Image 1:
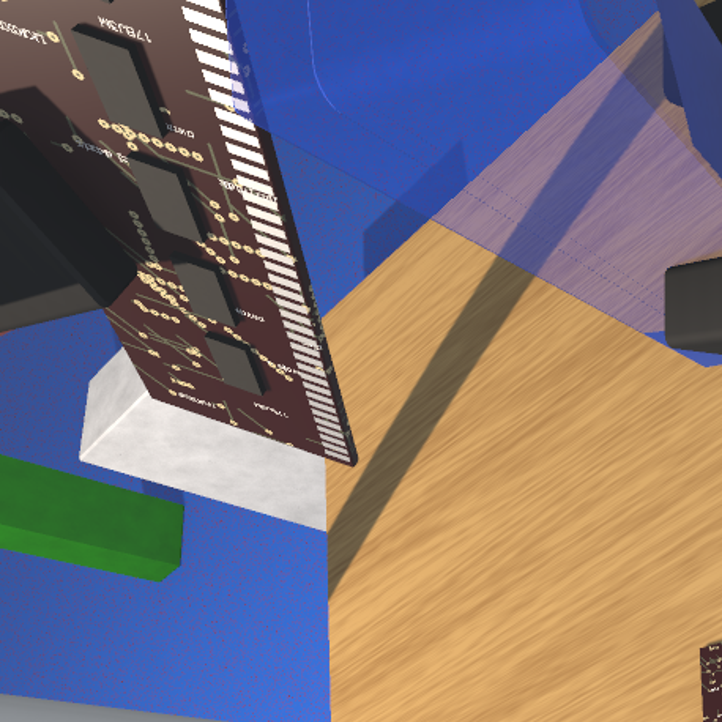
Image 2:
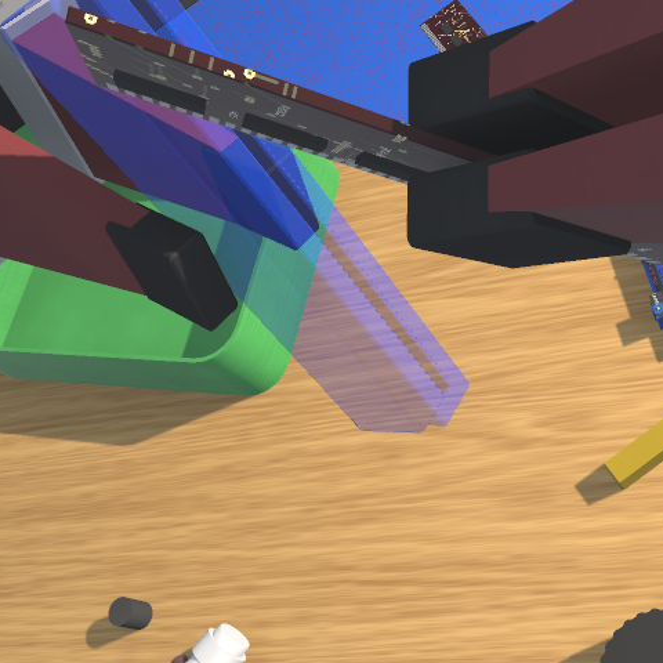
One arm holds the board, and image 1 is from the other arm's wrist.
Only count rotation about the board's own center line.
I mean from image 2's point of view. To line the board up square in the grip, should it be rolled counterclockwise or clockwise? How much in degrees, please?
Counterclockwise, 12 degrees

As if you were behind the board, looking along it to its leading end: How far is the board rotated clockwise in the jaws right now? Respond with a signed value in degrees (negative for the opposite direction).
12

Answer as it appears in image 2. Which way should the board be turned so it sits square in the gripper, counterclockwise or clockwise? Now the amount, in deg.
Counterclockwise, 12 degrees
